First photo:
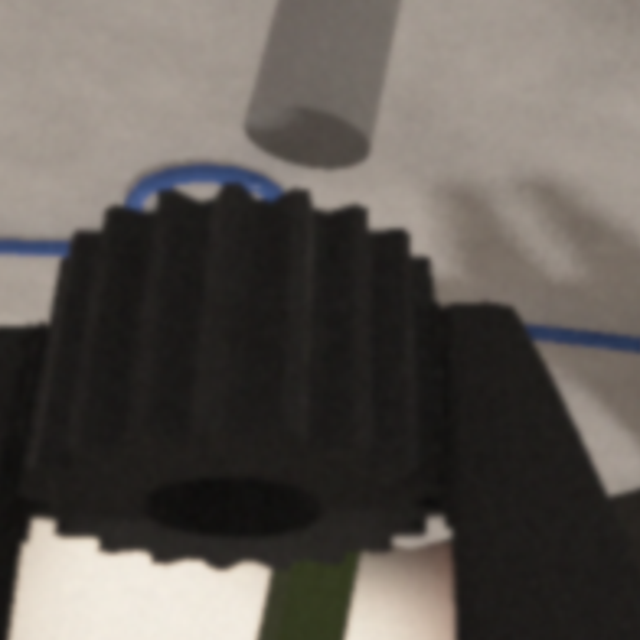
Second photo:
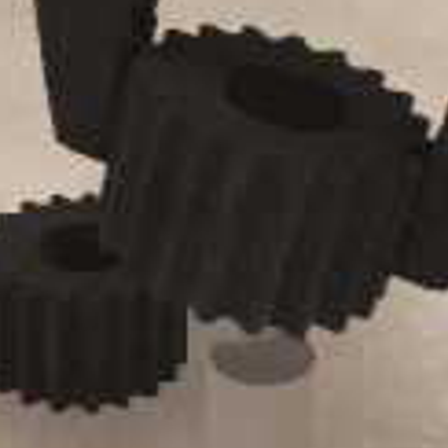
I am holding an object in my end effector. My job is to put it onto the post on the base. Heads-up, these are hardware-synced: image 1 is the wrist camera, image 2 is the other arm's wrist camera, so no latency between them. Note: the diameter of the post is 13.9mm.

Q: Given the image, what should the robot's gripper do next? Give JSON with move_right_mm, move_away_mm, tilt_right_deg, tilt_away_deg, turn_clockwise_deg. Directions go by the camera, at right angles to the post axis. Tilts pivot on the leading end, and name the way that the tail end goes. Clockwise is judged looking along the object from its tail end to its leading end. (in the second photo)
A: {"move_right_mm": 3.3, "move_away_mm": 0.9, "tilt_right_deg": -12, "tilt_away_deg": -2, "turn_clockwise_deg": 0}
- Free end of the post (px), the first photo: [306, 138]
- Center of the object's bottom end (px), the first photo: [249, 283]
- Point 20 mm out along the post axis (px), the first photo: [264, 315]
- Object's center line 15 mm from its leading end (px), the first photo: [239, 426]
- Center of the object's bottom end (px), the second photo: [240, 253]
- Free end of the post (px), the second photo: [262, 355]
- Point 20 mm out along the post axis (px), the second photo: [267, 224]
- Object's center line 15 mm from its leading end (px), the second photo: [269, 151]
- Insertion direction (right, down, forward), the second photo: [-0.07, 0.83, 0.55]
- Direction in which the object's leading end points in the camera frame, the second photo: [-0.28, 0.83, 0.49]
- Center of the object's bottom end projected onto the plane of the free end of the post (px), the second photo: [236, 358]
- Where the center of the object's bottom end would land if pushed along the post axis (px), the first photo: [284, 144]
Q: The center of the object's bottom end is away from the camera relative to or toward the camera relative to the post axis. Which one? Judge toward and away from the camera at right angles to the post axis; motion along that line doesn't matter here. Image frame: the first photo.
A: Away
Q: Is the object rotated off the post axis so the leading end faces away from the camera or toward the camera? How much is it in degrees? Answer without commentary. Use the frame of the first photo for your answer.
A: 8° away
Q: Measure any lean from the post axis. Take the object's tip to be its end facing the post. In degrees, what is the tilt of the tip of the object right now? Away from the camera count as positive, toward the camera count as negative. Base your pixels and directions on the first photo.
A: +8°
